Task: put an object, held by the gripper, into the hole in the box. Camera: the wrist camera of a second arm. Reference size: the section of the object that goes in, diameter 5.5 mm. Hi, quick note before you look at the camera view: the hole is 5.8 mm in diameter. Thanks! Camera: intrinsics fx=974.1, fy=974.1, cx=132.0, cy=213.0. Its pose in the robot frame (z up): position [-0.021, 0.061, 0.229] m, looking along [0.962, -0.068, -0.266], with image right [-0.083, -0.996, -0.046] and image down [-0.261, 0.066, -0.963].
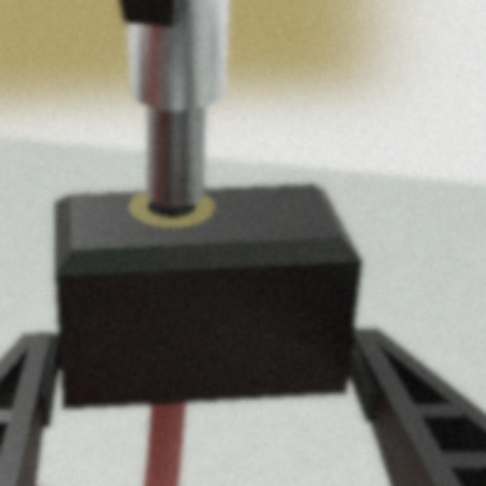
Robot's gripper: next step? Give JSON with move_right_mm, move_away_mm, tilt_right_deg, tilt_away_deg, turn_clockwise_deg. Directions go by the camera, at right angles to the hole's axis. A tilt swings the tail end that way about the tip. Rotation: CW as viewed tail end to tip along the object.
{"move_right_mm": -0.4, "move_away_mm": 19.2, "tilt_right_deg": 0, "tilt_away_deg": 0, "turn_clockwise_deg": 0}

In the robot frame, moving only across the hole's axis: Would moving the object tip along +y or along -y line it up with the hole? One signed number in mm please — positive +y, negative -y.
-2

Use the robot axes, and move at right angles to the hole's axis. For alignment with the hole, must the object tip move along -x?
no

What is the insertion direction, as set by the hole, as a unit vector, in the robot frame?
[0.23, 0.02, -0.97]

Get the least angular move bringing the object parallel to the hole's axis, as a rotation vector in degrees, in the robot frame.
[0, 0, 0]

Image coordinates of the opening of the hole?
x=171, y=206

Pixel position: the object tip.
x=175, y=200

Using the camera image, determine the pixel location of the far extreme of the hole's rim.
x=171, y=195

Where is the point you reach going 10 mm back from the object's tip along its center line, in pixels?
x=176, y=101

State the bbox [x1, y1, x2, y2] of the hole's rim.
[147, 195, 196, 218]

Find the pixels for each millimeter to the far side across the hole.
4.0

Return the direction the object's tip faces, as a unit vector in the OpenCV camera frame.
[0.01, 0.88, 0.48]

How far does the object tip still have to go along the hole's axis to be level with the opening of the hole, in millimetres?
11 mm

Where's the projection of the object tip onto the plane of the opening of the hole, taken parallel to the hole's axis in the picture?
x=174, y=297

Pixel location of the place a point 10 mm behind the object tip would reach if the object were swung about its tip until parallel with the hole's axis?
x=176, y=101
